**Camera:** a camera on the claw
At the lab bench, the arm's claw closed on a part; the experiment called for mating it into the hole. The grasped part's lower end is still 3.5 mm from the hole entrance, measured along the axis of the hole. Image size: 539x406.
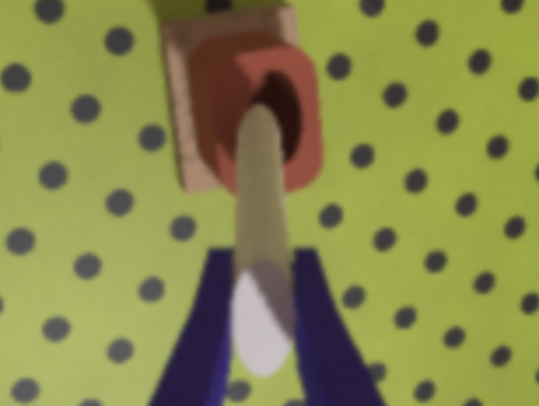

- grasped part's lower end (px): (258, 148)
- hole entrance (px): (276, 118)
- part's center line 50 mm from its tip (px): (260, 227)
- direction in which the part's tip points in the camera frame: [0.00, -0.32, 0.95]
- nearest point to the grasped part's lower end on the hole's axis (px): (280, 121)
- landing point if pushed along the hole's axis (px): (254, 144)
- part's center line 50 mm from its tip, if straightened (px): (329, 212)
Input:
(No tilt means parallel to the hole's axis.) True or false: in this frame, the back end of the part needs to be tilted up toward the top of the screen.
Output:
True
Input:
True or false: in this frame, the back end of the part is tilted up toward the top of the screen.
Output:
False
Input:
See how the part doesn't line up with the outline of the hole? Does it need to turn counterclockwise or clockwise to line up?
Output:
counterclockwise
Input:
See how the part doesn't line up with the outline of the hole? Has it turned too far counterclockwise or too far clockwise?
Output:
clockwise
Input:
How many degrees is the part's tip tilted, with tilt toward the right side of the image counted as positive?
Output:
17°
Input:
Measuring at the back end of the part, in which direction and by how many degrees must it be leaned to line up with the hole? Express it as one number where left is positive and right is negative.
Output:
-17°
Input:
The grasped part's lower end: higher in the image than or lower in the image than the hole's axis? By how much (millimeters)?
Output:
lower, 6.6 mm
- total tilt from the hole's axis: 18°
